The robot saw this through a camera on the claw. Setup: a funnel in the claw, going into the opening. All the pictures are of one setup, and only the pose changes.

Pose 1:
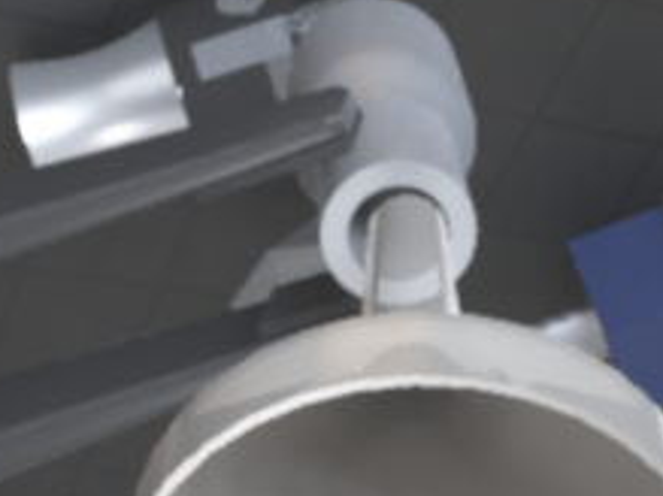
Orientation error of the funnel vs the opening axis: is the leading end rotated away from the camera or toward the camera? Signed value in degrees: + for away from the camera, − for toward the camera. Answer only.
-4

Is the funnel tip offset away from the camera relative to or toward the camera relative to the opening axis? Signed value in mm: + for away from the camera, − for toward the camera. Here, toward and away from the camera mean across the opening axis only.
-4.8
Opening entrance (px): x=398, y=233
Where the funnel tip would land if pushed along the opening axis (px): x=401, y=197
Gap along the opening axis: 11.2 mm

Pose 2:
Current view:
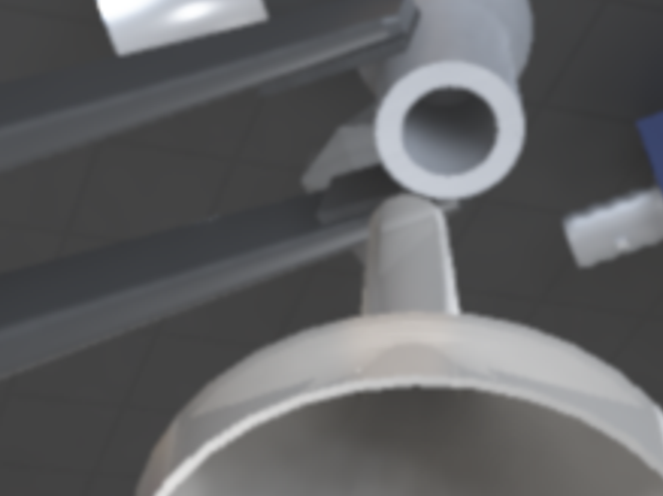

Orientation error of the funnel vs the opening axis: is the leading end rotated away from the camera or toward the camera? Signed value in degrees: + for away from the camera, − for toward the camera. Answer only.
0

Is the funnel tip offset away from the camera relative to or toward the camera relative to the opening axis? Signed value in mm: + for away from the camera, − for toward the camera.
0.1
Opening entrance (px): x=449, y=131
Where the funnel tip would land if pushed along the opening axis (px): x=404, y=135
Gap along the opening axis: 29.4 mm

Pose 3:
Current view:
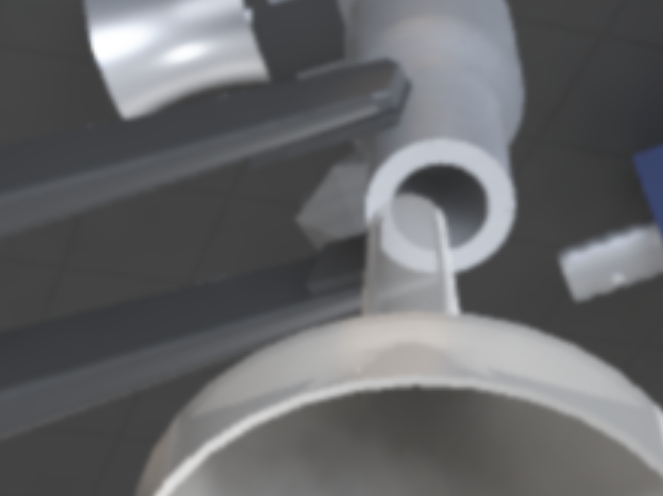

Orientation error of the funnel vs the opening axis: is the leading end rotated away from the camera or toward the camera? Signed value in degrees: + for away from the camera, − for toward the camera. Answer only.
0

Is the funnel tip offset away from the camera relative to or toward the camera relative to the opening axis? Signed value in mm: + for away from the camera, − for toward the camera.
-8.3
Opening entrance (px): x=439, y=207
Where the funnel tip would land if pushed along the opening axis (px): x=405, y=153
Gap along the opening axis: 23.2 mm

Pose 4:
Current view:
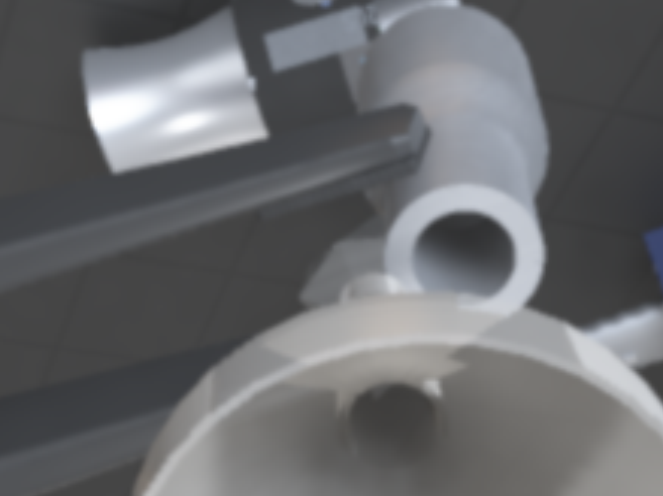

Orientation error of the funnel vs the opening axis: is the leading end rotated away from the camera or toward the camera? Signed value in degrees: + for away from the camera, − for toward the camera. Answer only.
5

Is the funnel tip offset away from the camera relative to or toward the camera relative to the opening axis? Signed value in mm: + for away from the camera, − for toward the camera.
3.2
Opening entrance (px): x=463, y=258
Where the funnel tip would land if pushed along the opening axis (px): x=374, y=286
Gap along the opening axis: 6.6 mm

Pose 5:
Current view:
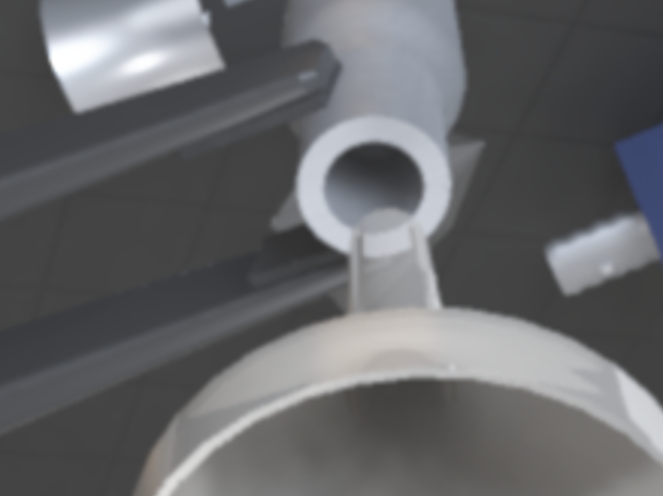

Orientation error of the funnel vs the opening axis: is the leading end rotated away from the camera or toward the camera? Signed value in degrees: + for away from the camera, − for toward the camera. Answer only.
1
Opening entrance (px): x=373, y=188
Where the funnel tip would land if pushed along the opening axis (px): x=385, y=188
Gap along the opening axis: 16.7 mm

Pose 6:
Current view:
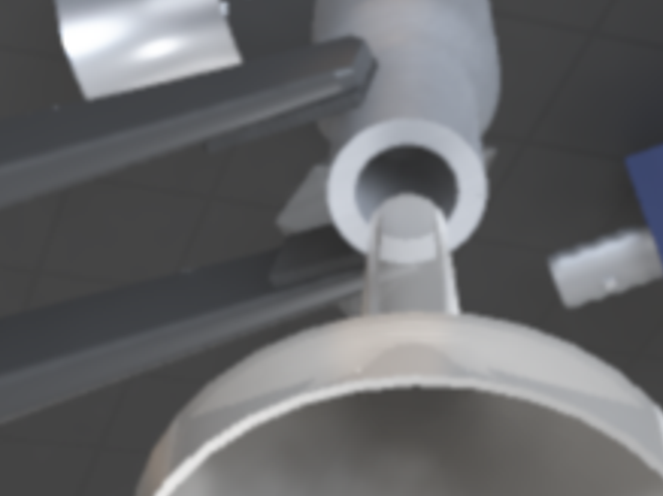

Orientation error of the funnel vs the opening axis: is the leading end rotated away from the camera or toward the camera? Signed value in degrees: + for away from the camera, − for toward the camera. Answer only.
-1

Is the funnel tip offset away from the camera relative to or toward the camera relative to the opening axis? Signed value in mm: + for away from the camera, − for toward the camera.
0.4
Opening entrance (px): x=406, y=192
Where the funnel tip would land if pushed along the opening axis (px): x=406, y=195
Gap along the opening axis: 10.2 mm
